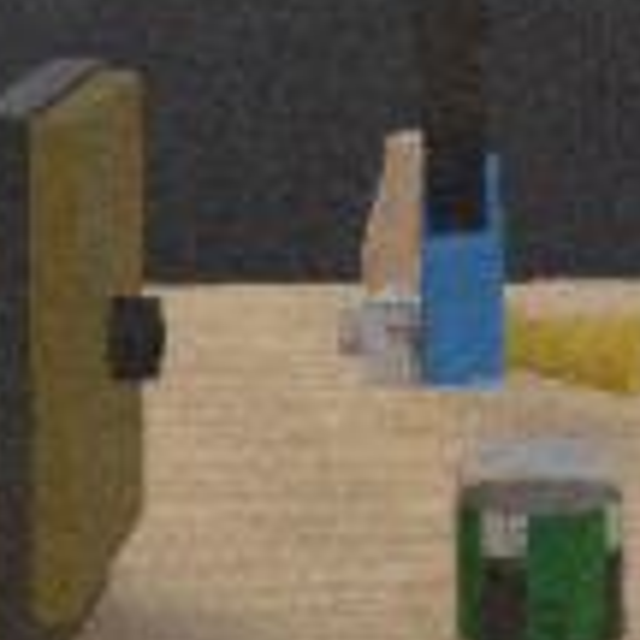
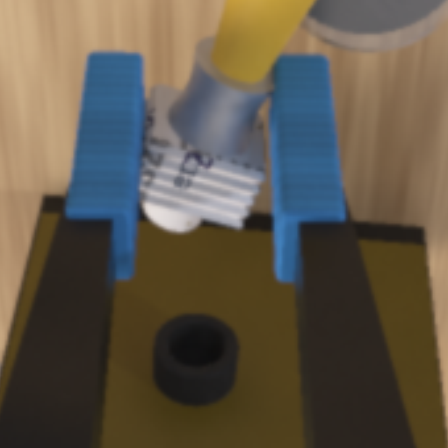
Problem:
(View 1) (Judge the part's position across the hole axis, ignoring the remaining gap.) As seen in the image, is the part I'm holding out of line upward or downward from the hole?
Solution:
upward

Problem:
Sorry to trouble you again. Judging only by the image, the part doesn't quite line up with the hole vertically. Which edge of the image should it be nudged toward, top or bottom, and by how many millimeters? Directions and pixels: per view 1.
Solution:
Bottom, 2.1 mm

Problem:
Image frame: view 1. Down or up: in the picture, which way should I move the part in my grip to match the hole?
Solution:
down

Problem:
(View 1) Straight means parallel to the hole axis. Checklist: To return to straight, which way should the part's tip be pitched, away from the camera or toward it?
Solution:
The tip should be pitched 16° toward the camera.

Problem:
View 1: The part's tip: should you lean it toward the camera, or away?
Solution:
toward

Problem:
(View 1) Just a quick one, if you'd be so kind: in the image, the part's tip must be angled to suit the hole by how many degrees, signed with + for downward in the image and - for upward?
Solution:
+5°

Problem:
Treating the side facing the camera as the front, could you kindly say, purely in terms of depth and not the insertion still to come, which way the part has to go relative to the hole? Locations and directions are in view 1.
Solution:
Toward the front

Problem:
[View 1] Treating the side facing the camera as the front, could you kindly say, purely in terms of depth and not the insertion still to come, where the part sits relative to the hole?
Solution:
Behind it
